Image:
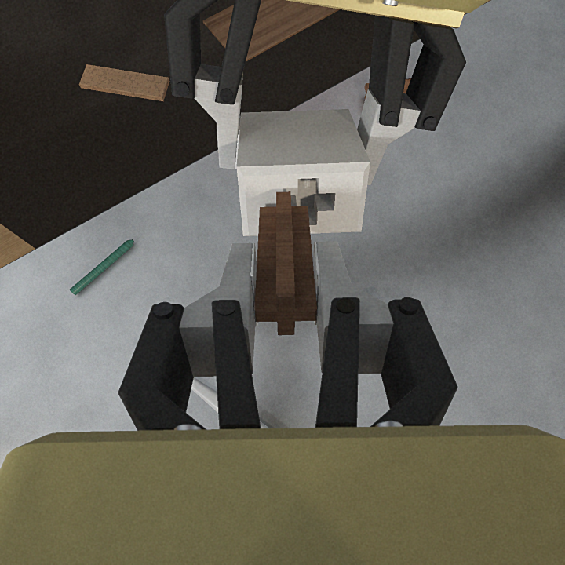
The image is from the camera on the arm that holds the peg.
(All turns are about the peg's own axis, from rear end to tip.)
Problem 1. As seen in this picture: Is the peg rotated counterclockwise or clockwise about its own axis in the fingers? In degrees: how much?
0°
